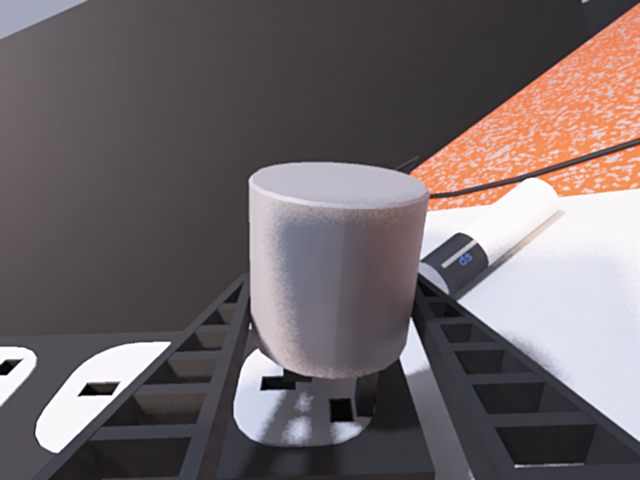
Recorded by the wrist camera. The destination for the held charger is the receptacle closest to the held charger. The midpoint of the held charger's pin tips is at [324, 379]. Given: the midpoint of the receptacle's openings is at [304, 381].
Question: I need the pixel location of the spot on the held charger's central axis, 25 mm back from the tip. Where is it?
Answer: [330, 300]
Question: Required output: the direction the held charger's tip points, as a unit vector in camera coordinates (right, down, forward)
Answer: [-0.05, 0.92, 0.38]
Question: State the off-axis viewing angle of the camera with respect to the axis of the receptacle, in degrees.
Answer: 49
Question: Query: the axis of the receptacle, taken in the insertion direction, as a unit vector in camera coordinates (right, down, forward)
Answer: [0.03, 0.92, 0.40]
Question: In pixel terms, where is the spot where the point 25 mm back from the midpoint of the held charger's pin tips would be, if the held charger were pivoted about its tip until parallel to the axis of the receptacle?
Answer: [322, 301]
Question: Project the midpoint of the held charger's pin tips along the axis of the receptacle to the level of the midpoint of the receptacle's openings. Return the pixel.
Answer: [324, 385]
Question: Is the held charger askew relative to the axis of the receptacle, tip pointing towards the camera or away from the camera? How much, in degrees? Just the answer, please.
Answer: 1 degree towards
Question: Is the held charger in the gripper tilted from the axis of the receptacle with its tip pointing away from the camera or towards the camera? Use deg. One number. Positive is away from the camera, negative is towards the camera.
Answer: -1
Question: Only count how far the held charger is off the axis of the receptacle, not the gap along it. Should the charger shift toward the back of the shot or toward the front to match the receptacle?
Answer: Toward the back
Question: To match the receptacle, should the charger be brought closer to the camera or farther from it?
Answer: Farther
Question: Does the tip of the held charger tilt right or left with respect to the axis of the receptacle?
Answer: left
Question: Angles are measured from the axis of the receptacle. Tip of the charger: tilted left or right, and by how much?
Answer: Left by 5°
